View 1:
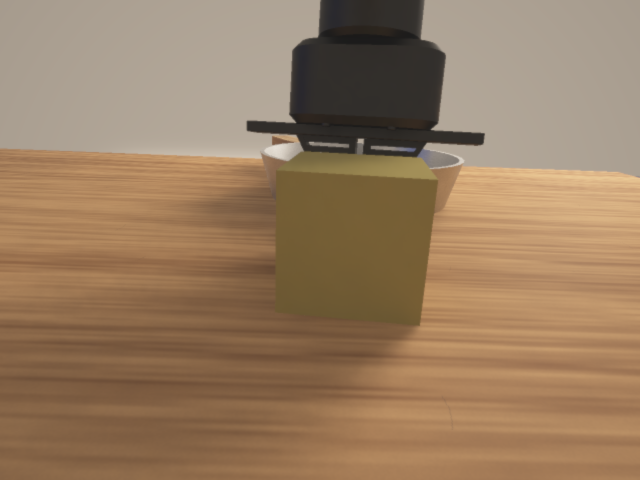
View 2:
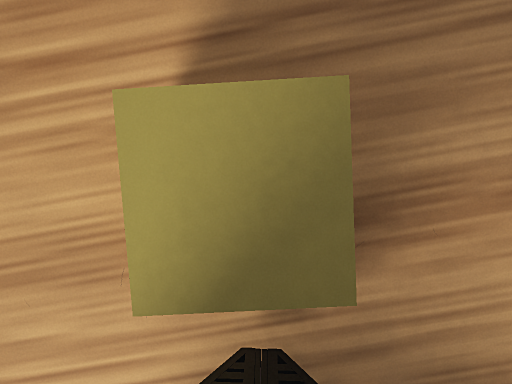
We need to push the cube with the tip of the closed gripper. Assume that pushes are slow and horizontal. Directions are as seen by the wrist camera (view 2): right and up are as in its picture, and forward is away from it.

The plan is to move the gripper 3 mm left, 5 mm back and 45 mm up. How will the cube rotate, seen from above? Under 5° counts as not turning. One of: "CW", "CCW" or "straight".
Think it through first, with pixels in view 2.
The push goes from [261, 356] to [252, 233].
In view 2, it goes mostly up.
The center of mass is at [242, 188]. Projected to the push's height, it's at [245, 182].
The push's line passes through the center of mass.
Pushing up, through the center of mass, slides it with almost no turn.
Answer: straight
